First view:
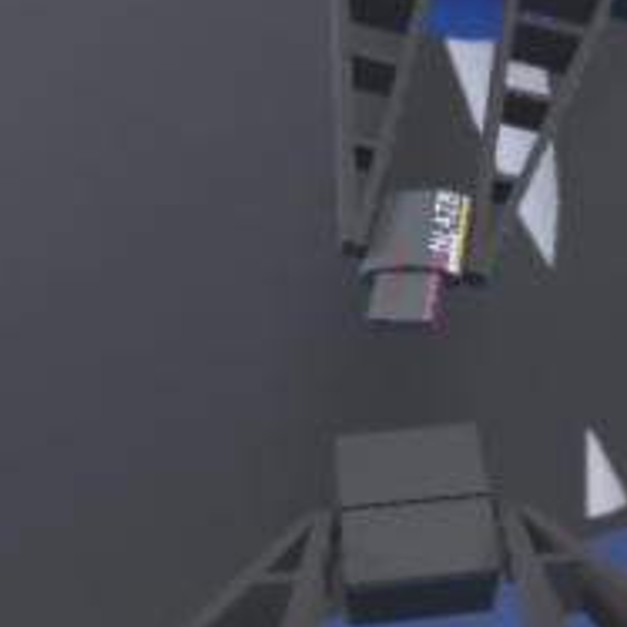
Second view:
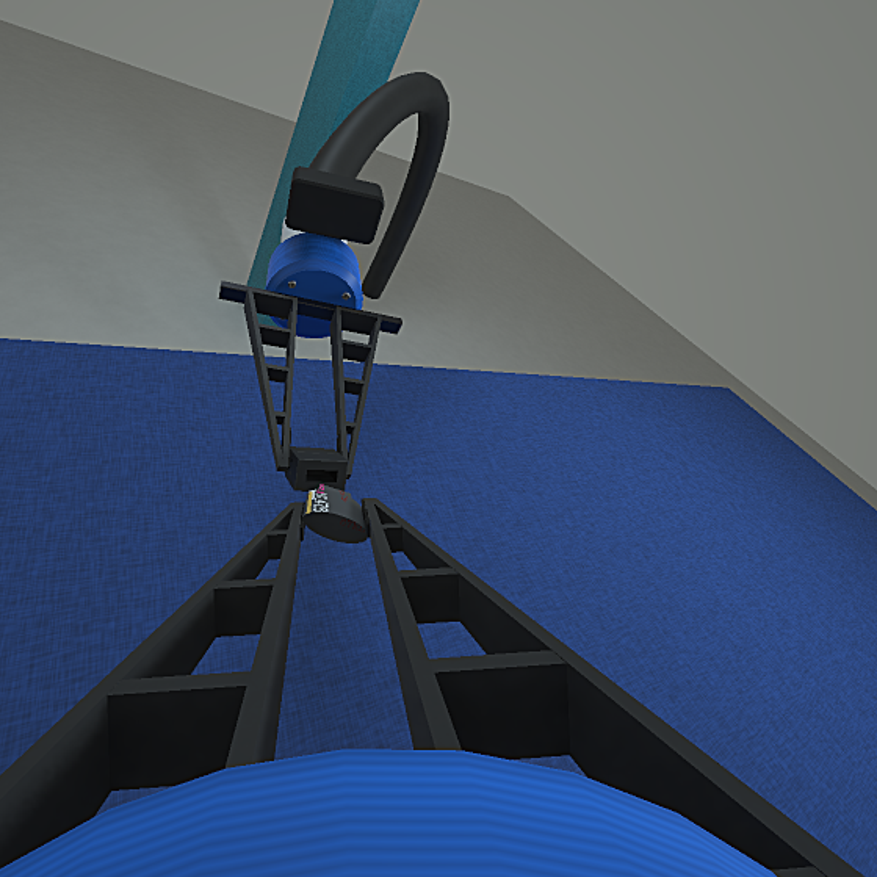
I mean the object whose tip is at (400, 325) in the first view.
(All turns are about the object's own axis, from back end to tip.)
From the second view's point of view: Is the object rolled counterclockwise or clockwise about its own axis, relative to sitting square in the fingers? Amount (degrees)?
Clockwise, 20°

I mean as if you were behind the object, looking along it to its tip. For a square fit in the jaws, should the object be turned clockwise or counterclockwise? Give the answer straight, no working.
Counterclockwise

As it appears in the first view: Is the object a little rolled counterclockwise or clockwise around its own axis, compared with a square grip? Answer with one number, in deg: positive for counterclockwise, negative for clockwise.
20
